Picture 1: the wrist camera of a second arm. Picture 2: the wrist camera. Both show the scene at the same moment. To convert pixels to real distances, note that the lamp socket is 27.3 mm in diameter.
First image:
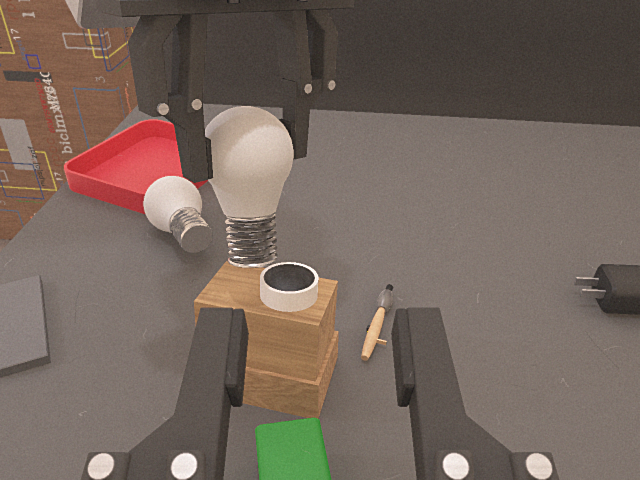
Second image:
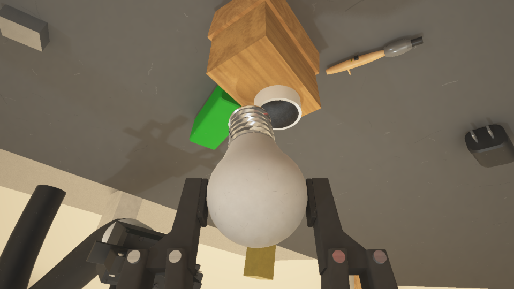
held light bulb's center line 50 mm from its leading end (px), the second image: (256, 186)
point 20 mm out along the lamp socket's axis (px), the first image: (290, 244)
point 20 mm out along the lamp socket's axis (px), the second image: (278, 139)
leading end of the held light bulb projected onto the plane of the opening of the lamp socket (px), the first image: (253, 281)
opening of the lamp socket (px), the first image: (289, 277)

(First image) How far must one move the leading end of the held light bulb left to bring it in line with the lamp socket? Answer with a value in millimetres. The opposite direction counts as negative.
-19.0

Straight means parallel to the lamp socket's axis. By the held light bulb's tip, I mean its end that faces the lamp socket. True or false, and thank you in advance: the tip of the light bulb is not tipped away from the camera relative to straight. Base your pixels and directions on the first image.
True

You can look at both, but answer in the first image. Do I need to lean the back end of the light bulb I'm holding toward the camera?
Yes.

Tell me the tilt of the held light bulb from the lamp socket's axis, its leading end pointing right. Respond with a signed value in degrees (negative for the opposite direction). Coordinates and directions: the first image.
3

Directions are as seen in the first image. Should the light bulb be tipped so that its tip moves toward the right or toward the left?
Its tip should move toward the left.
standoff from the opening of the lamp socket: 12.4 mm
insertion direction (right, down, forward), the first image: [-0.05, 0.88, 0.48]
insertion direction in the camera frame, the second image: [0.01, -0.81, 0.58]
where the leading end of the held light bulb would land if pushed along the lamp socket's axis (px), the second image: (250, 106)
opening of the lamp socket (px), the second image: (277, 115)
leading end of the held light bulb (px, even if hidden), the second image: (249, 121)
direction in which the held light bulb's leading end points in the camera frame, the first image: [0.02, 0.96, 0.28]
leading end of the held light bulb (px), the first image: (252, 260)
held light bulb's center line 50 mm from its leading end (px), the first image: (247, 163)

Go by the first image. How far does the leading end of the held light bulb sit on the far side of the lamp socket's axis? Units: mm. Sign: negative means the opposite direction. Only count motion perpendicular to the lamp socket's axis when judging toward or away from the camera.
-3.9

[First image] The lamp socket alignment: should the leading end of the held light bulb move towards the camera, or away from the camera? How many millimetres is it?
away, 3.9 mm
